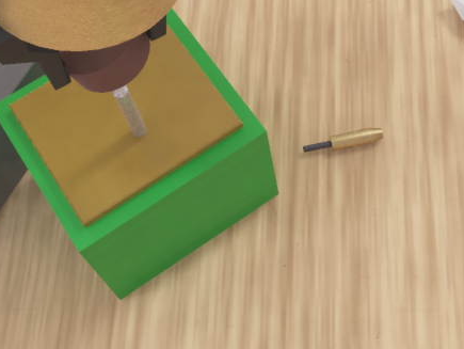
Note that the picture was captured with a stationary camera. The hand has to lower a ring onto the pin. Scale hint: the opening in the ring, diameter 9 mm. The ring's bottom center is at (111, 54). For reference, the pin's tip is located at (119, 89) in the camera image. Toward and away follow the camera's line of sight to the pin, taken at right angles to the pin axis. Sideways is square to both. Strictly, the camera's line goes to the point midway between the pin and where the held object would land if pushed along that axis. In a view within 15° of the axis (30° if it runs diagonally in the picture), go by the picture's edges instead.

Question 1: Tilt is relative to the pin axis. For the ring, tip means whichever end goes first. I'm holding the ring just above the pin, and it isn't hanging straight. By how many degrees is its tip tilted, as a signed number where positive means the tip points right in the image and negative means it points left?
12°
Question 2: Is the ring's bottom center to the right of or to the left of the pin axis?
right
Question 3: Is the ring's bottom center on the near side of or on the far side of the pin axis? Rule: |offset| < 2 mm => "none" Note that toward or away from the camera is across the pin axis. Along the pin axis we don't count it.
near side
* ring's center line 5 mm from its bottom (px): (105, 49)
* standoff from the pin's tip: 34.6 mm
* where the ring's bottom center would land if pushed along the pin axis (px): (128, 91)
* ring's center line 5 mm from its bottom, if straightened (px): (108, 49)
